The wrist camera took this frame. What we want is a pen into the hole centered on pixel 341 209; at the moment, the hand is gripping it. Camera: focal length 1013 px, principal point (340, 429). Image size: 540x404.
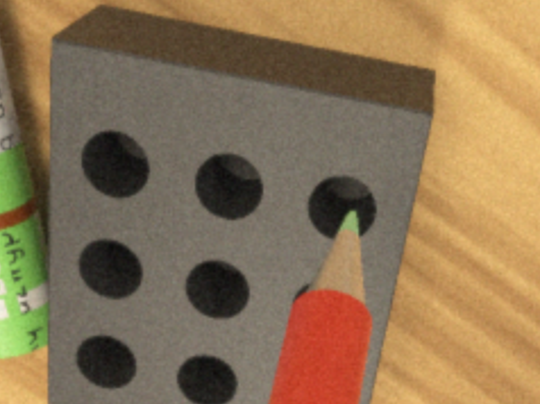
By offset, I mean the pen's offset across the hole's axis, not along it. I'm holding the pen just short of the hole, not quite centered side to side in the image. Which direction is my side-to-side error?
Rightward.
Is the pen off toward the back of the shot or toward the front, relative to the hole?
Toward the front
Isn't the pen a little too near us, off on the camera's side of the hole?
Yes
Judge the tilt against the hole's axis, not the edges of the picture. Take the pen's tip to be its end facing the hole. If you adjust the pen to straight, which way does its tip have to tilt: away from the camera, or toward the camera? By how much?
Away from the camera, 20 degrees
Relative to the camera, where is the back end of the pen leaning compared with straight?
Away from the camera
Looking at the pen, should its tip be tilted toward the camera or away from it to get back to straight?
away
